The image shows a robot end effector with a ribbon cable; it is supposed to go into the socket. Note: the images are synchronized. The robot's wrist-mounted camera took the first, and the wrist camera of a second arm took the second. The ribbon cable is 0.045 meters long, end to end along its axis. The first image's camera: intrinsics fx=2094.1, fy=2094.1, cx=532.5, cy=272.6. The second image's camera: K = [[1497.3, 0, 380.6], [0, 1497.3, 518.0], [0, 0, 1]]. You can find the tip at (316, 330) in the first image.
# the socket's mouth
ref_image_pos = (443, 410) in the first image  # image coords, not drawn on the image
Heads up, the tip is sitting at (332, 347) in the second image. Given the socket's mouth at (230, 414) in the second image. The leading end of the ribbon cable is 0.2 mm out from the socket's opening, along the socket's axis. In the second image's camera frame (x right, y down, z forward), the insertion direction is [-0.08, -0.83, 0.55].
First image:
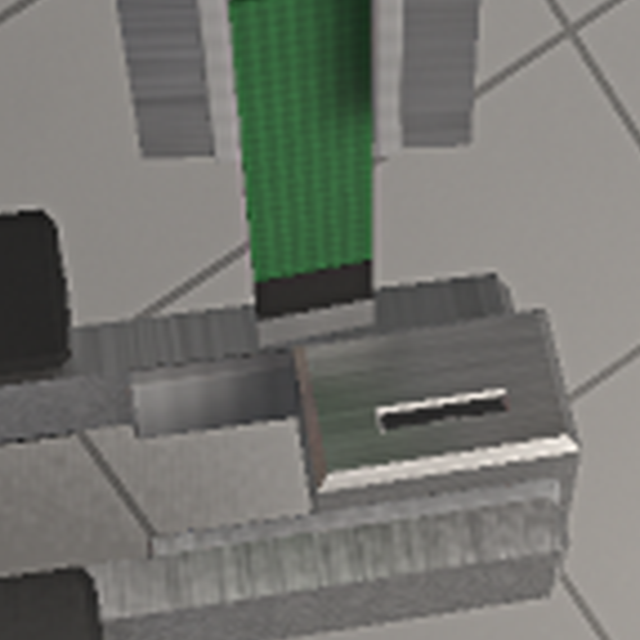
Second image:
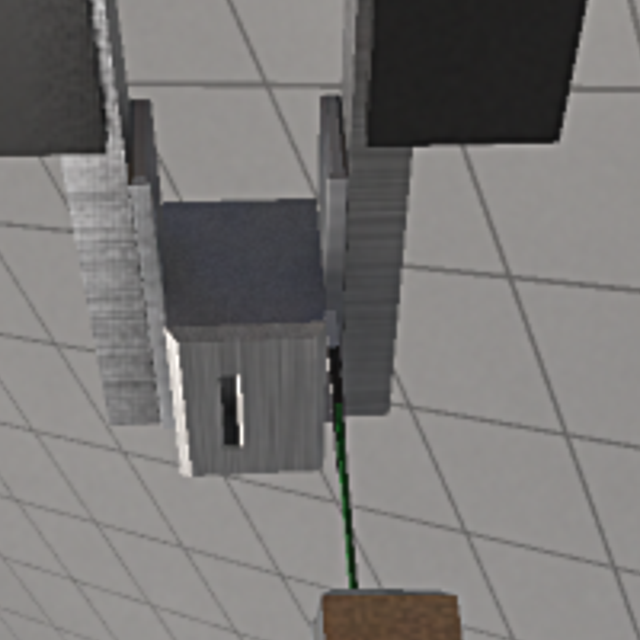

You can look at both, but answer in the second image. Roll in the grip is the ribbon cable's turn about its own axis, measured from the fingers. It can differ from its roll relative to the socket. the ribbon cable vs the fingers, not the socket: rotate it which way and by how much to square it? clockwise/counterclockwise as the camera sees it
clockwise, 10°
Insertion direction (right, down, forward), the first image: [-0.07, 0.53, 0.84]
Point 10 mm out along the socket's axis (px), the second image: (233, 503)
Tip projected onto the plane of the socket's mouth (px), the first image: (316, 331)
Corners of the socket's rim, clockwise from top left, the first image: (379, 411), (502, 392), (506, 408), (382, 427)
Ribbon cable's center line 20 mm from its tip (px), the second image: (349, 538)
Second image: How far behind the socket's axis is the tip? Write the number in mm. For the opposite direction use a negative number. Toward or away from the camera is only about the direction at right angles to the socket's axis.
-8.9
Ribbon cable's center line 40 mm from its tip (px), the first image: (302, 32)
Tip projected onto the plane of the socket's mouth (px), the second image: (332, 346)
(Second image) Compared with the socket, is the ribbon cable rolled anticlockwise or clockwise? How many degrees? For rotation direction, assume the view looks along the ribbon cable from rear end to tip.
Anticlockwise, 3°
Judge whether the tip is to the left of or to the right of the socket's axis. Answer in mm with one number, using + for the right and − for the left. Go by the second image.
9.5
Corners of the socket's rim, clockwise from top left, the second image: (219, 378), (236, 378), (240, 446), (224, 447)
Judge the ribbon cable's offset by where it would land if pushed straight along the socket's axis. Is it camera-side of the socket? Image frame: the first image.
No.
